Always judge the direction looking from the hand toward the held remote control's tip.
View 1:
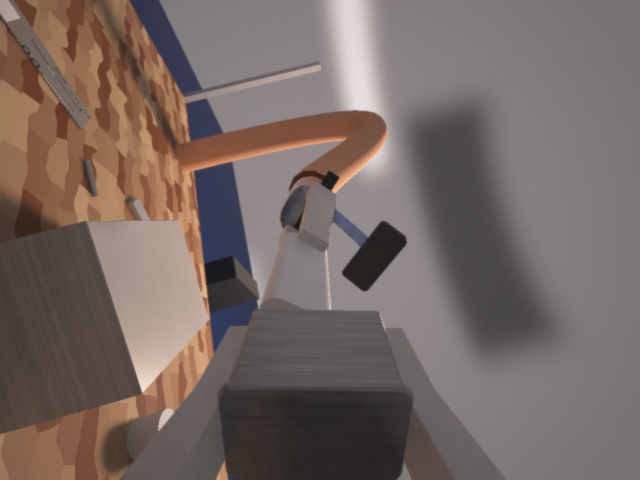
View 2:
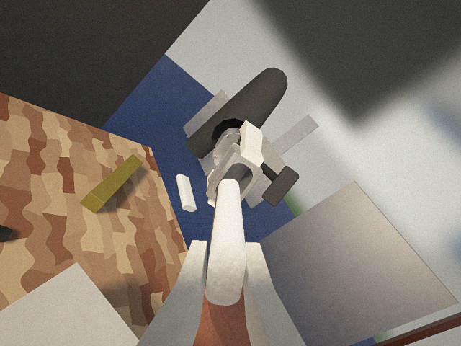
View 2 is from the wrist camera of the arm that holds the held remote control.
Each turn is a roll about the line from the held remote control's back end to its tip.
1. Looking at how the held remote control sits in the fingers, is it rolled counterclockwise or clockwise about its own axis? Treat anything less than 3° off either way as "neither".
clockwise
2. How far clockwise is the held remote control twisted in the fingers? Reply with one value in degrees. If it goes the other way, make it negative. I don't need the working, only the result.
+4
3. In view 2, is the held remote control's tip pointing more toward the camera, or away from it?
away
